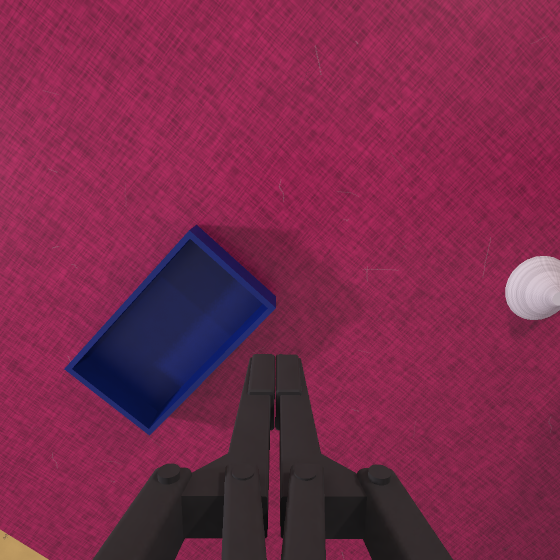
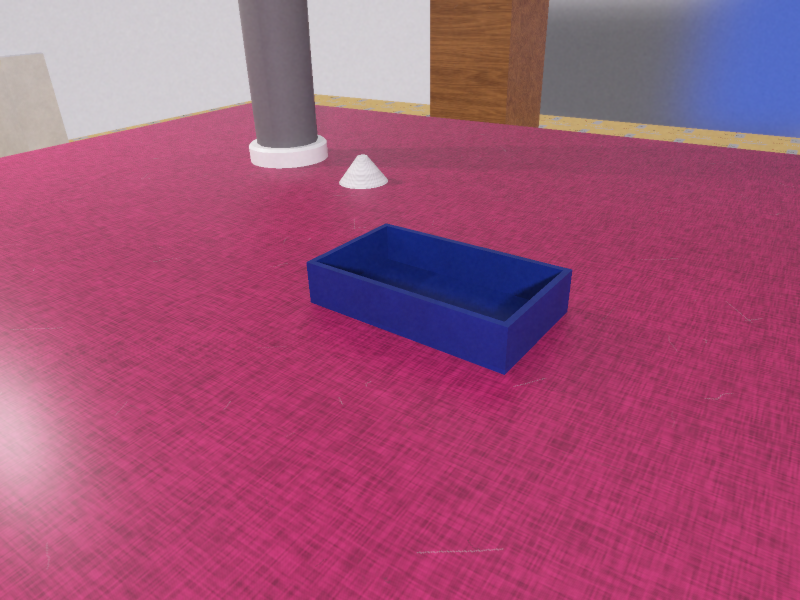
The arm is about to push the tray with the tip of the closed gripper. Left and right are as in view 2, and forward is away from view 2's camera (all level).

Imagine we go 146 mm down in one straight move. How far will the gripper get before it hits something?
All the way
